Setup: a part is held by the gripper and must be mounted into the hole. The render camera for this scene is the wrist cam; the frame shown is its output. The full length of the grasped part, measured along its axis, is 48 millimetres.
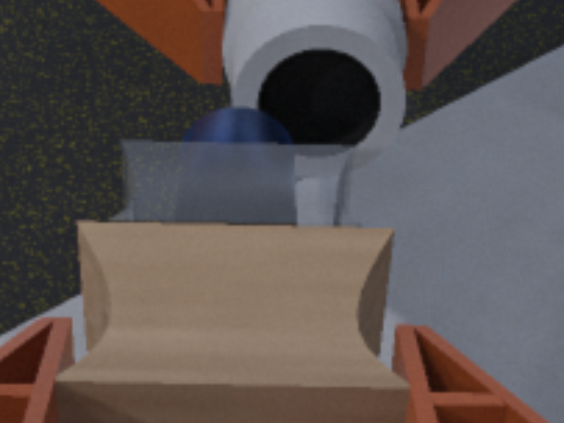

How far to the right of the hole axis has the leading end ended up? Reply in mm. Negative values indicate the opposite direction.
-10.1
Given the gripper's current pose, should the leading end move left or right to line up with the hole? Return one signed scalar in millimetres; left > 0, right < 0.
-10.1
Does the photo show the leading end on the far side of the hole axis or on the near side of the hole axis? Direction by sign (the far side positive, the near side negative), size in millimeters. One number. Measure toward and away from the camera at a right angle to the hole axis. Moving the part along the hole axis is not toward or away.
+0.5
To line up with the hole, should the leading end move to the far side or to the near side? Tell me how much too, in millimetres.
Near side, 0.5 mm
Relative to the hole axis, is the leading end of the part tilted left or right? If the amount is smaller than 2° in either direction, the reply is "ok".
ok
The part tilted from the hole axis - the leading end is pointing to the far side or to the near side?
Near side
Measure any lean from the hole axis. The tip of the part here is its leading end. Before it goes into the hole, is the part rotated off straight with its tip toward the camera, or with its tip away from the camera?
It's rotated with its tip toward the camera.
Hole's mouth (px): [319, 104]
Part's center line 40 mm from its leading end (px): [232, 392]
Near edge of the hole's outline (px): [318, 48]
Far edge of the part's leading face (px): [239, 196]
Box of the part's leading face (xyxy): [183, 106, 291, 195]
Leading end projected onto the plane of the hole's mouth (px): [238, 110]
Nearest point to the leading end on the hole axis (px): [322, 146]
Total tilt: 3°
